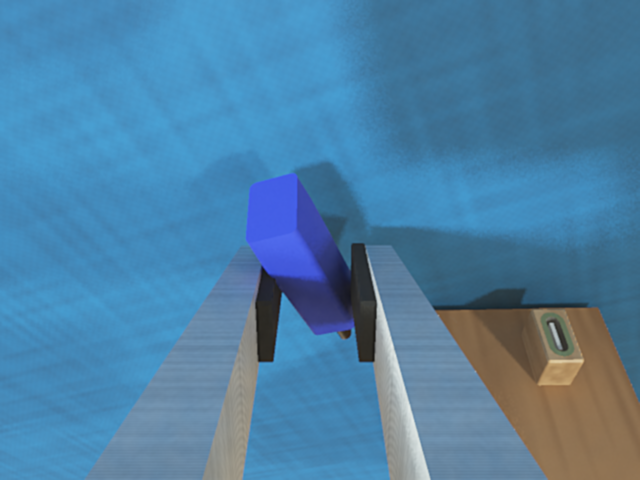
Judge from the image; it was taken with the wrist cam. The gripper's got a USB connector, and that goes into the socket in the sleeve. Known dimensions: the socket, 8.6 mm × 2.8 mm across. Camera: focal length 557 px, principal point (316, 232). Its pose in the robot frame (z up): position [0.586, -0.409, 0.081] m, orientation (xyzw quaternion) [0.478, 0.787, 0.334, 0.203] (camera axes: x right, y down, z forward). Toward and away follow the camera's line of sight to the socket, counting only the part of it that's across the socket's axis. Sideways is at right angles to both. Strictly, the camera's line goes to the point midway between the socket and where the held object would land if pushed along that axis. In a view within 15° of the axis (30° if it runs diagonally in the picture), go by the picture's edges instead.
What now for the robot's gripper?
Swing the USB connector's rear end 15 degrees right and 12 degrees away from the camera, pivoting on its leading end. Move the USB connector 40.9 mm right and 16.8 mm away from the camera. Then guide it straight in.
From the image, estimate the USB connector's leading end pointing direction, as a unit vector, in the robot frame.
[0.68, 0.73, -0.09]
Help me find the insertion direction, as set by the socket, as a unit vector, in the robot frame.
[0.87, 0.49, 0.00]
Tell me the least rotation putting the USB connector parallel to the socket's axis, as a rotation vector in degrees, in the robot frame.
[3, -5, -18]
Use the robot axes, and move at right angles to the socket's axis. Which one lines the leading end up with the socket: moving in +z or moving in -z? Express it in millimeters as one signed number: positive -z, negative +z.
1.0
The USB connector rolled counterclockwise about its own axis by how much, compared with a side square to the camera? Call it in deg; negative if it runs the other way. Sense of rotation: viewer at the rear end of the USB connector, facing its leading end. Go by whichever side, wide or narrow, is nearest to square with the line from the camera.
-25
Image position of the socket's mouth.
(557, 333)
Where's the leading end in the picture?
(345, 321)
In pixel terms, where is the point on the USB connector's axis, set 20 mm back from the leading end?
(310, 267)
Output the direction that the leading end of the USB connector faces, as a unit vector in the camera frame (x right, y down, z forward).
[0.34, 0.59, 0.74]
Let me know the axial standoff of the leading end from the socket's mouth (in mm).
7.4
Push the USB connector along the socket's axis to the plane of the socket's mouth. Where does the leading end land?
(344, 341)
